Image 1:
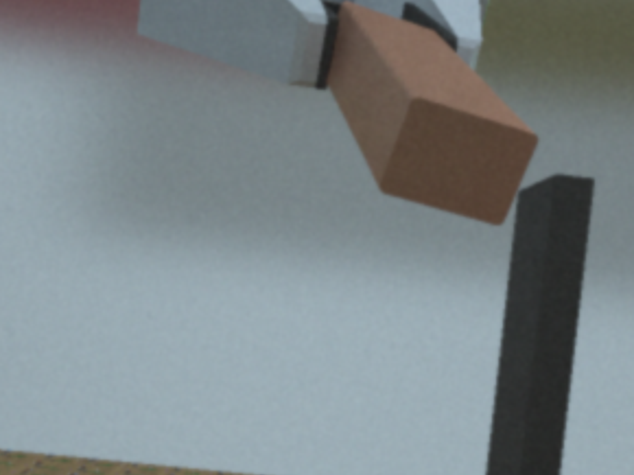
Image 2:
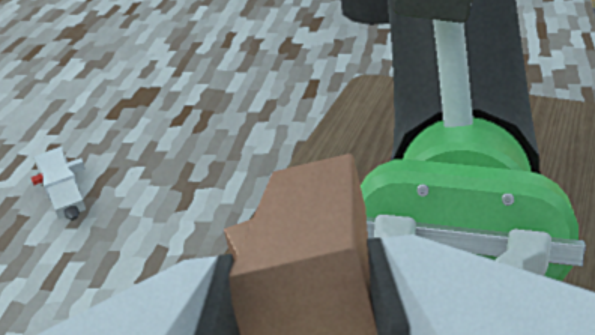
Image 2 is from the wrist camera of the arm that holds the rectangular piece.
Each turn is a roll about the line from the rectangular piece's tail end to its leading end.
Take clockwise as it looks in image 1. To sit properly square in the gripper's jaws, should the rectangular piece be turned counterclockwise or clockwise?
Counterclockwise
